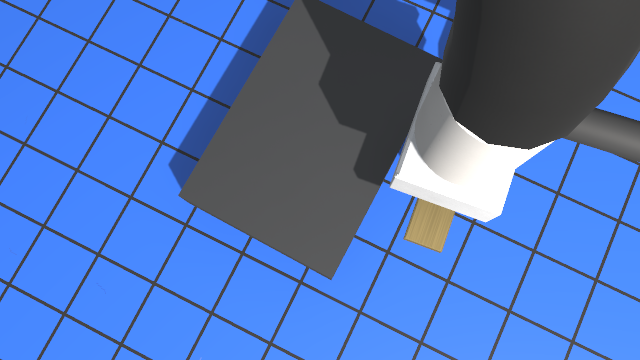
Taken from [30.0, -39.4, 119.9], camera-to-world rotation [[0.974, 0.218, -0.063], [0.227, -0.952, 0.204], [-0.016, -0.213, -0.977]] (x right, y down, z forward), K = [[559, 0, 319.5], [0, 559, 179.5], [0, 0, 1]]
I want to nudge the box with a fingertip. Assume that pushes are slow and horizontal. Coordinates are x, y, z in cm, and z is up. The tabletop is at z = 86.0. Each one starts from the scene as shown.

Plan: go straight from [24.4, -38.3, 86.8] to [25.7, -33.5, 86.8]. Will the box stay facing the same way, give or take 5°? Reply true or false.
true

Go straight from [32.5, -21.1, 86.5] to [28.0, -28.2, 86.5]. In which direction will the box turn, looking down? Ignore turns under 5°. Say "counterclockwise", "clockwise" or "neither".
neither

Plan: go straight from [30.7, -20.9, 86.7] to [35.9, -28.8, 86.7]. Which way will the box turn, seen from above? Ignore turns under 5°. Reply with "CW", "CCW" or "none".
CW

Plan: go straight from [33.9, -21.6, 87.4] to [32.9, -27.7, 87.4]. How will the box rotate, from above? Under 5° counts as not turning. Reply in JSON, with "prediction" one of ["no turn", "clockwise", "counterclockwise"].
{"prediction": "clockwise"}

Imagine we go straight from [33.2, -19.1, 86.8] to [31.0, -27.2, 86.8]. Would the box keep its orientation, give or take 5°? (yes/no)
no

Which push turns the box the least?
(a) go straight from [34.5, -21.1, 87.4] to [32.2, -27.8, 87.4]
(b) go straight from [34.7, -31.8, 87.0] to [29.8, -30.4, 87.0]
(b)

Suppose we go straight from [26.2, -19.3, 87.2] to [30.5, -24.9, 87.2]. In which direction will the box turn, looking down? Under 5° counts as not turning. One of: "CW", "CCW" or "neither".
CW

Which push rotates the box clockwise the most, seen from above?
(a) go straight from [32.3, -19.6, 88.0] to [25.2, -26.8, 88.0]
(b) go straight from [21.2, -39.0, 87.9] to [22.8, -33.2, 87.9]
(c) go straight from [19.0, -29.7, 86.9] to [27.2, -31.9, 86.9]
(b)
